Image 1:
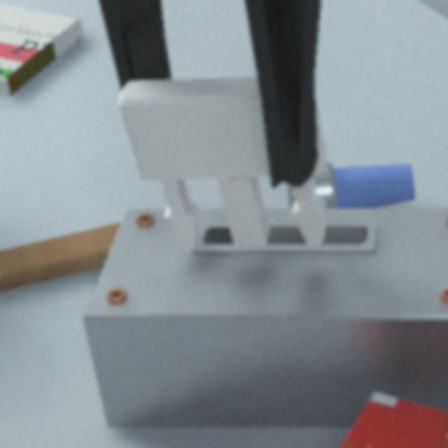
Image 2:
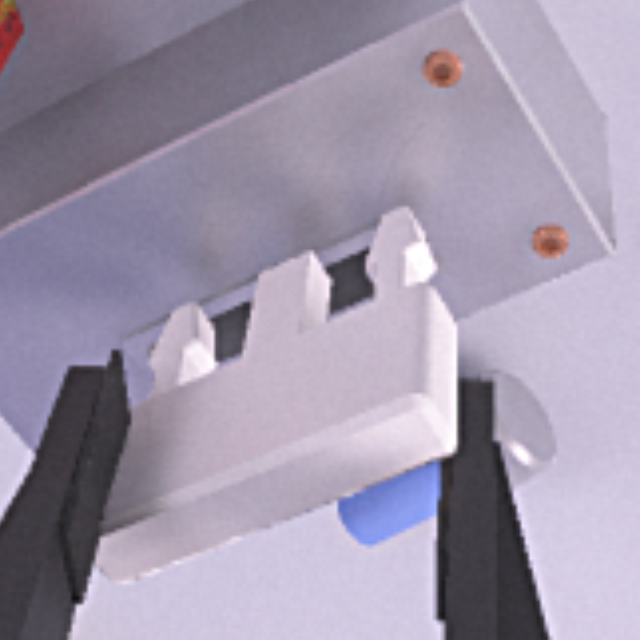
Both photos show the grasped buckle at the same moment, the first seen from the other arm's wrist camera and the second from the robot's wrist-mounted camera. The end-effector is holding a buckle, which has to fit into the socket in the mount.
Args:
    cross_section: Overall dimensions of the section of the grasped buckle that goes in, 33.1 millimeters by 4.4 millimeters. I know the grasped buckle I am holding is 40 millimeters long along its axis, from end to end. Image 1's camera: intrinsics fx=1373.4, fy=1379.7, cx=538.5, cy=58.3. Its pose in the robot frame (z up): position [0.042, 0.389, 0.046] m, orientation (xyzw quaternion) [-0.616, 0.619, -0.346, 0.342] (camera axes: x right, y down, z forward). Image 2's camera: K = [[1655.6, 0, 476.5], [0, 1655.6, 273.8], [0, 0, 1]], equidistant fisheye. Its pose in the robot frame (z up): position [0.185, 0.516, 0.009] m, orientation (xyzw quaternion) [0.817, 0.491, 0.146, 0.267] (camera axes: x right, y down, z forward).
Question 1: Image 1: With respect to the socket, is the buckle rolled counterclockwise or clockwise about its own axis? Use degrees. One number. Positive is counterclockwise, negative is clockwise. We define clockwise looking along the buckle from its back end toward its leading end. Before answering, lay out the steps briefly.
Across its leading end, its midline runs from (182, 242) to (323, 237)
Matched to the socket, that would run from (181, 244) to (324, 236)
So it's rolled about 2° clockwise
Answer: -2
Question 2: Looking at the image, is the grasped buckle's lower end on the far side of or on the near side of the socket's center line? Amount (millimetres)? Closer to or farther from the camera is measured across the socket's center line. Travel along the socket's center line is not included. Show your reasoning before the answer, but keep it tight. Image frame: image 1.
Image 1: leading end at (252, 240), socket at (285, 235)
Image 2: leading end at (295, 275), socket at (279, 312)
Let g be the gap along the axis, d the offset away from image 1's camera, and s the offset to the right in image 1
s ≈ -6.8 mm
In image 1 it looks 0.0 mm out along the axis: 0.78 g + 0.62 d + 0.01 s = 0.0
In image 2 it looks 0.9 mm across the axis (right is positive): 0.82 d - 0.57 s = 0.9
Solving: g = 3.0 mm, d = -3.6 mm
Answer: near side, 3.6 mm
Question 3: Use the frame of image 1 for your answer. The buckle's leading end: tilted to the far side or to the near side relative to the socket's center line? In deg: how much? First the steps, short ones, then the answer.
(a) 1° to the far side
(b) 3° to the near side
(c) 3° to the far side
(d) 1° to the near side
If it were straight, the buckle would be seen about 52° from end-on
It's seen about 49° from end-on
Its back end leans 52 - 49 = 3° to the near side, so its leading end points to the far side
Answer: c
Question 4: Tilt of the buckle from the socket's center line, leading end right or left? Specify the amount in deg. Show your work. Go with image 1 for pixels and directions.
Leading end at (252, 240)
30 mm back along its center line: (224, 126)
If it were straight, that would be at (236, 120)
The difference has a component of 12.9 px left
At about 5.24 px/mm, that's 12.9 / 5.24 = 2.5 mm
Its back end leans asin(2.5 / 30) = 5° that way, so its leading end points right
Answer: right, 5°
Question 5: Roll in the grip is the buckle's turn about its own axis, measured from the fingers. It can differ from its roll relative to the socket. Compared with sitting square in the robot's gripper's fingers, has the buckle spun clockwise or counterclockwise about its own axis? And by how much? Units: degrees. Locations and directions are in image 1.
counterclockwise, 28°
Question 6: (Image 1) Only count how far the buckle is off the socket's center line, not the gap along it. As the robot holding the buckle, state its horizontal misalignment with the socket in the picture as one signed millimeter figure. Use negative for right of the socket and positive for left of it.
+6.8 mm
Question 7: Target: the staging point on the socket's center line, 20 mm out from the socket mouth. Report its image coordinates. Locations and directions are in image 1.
(276, 158)
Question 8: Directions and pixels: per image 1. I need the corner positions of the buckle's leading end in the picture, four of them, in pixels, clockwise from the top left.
(185, 235), (325, 230), (322, 245), (179, 249)
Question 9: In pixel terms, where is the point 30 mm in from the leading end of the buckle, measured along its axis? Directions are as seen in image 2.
(269, 437)
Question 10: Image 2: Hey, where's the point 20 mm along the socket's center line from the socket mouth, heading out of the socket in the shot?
(256, 427)
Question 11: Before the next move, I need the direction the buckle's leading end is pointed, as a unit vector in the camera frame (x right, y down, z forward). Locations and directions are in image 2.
[-0.01, -0.51, 0.86]
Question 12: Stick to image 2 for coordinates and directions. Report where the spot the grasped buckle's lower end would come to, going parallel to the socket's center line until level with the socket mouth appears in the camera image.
(298, 260)
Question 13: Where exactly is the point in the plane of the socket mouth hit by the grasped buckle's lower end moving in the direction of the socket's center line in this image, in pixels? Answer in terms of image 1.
(254, 251)
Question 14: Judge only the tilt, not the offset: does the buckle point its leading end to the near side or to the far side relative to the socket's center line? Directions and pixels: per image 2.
far side
